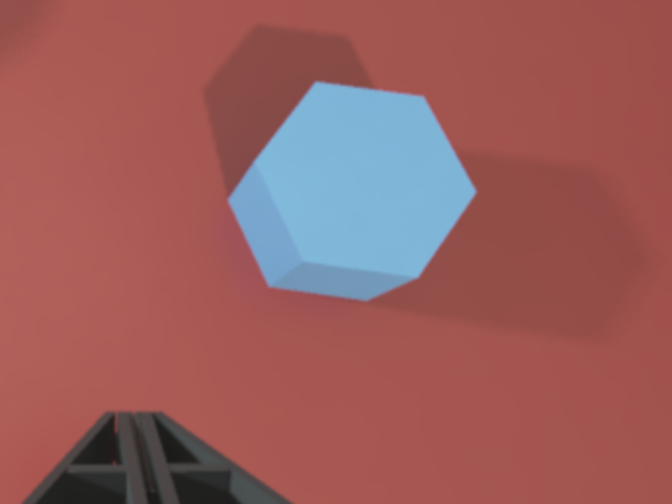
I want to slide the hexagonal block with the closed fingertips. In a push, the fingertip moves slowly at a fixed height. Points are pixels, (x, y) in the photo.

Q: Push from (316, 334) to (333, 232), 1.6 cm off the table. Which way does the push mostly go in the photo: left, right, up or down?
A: up

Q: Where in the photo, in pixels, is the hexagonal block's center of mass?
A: (342, 196)

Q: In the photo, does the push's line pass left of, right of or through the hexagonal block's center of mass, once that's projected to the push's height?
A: Through it

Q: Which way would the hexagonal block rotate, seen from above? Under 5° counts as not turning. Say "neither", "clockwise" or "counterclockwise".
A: neither
